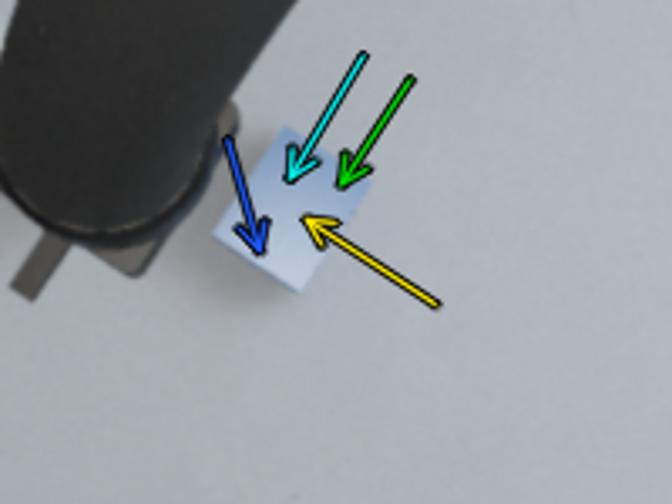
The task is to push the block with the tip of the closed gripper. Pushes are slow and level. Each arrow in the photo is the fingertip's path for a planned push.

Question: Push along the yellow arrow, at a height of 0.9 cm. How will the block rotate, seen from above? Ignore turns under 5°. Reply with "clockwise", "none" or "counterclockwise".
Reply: none

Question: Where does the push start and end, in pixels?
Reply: From (436, 304) to (306, 219)
